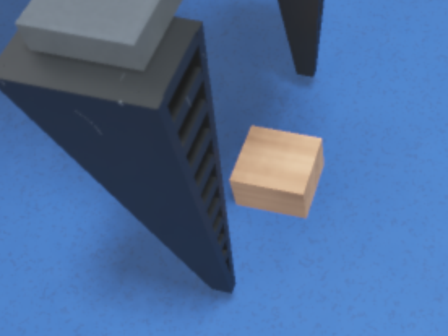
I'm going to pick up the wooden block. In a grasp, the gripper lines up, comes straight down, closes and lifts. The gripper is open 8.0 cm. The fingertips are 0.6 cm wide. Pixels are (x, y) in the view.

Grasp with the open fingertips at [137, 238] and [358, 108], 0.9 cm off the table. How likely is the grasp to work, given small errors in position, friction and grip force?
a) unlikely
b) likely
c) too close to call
c
